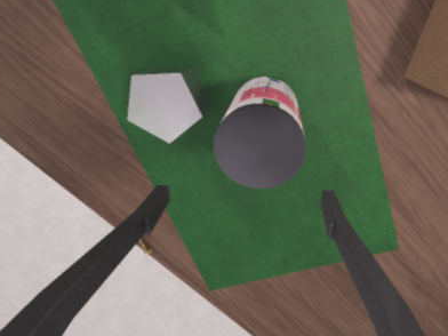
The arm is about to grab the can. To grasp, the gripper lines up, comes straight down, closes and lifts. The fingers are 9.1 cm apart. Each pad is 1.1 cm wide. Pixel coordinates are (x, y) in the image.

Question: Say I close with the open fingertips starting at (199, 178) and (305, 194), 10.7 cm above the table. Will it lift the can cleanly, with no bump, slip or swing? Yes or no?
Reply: No
